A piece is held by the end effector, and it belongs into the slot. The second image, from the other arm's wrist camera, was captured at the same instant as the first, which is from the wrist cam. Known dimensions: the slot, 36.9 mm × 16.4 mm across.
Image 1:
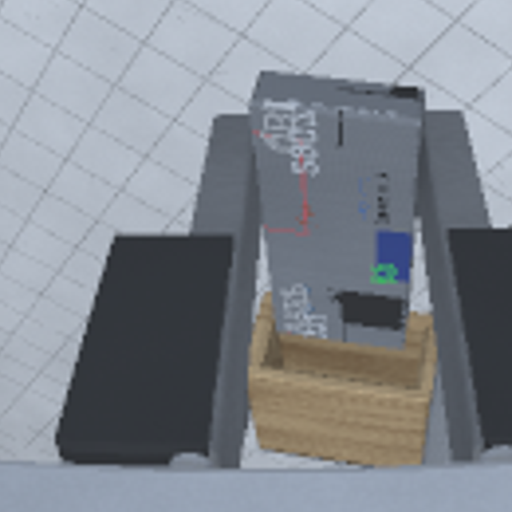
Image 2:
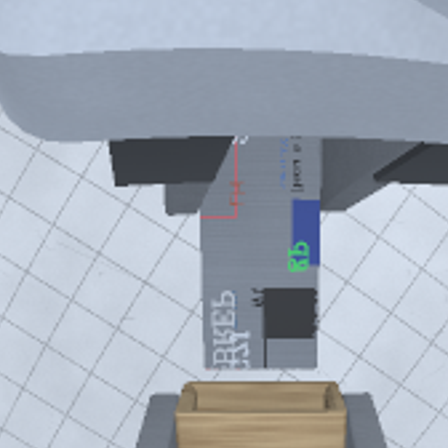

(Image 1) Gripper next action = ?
It's lined up and straight, so push it straight in.

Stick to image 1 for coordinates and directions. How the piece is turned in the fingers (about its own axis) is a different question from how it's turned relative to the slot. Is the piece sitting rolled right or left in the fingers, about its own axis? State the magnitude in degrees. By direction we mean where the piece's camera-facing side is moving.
Left, 11 degrees
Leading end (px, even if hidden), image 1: (342, 326)
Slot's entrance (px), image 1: (343, 344)
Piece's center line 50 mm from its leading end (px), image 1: (339, 187)
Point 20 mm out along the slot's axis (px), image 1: (342, 298)
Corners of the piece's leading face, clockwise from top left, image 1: (287, 304), (404, 321), (400, 348), (280, 331)
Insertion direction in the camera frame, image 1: [0.00, 0.70, 0.71]
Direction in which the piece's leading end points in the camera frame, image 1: [0.00, 0.70, 0.71]
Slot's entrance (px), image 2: (260, 396)
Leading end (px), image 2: (260, 365)
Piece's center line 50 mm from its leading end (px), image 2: (259, 176)
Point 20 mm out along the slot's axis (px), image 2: (260, 325)
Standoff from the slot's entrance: 9.2 mm
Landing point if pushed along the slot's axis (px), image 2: (260, 397)
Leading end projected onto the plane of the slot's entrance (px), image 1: (343, 346)
